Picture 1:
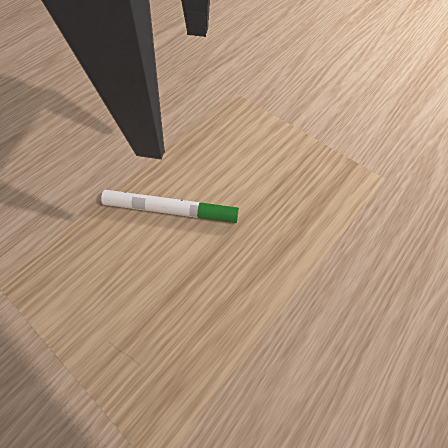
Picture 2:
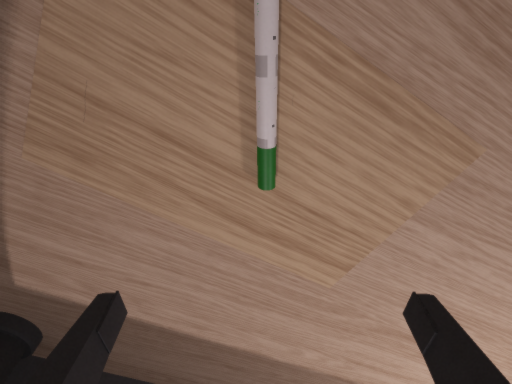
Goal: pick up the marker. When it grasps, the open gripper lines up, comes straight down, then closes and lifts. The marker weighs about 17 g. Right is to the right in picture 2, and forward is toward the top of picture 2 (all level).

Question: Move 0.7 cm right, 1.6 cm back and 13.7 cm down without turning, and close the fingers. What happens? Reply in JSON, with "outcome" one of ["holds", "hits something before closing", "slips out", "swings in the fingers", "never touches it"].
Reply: {"outcome": "never touches it"}

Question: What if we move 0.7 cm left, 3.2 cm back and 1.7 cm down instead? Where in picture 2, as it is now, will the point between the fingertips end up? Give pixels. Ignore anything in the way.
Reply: (248, 313)

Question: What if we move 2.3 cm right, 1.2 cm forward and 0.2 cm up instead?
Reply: (332, 286)
